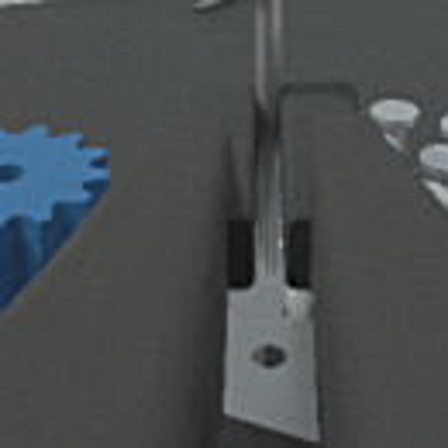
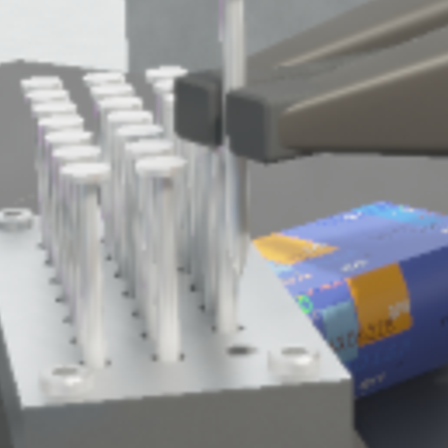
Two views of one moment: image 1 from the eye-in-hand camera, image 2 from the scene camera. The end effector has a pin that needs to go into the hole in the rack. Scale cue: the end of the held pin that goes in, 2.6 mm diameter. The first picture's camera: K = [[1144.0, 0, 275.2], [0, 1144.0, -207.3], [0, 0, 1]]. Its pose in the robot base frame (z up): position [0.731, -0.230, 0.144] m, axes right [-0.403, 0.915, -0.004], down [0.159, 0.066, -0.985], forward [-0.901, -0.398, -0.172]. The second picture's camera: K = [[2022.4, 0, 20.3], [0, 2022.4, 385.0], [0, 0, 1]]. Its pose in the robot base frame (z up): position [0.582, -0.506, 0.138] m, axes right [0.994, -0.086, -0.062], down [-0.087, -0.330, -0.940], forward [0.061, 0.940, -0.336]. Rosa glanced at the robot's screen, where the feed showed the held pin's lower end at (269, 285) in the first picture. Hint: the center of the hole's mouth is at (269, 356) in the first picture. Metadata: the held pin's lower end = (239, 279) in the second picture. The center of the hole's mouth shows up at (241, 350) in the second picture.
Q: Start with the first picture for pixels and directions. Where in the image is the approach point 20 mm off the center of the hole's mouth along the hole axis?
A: (268, 194)
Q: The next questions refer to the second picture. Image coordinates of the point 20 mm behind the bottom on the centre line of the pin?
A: (234, 113)
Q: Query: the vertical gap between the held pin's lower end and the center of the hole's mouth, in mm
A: 8.9
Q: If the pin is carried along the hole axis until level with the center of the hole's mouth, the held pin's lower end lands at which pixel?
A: (241, 350)
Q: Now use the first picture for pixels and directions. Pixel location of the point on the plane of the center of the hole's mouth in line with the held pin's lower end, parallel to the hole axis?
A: (270, 356)
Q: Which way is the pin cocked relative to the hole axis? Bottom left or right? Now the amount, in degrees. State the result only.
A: 0 degrees
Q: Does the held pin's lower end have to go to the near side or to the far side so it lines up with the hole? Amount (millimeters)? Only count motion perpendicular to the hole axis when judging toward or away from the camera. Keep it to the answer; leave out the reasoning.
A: 0.0 mm
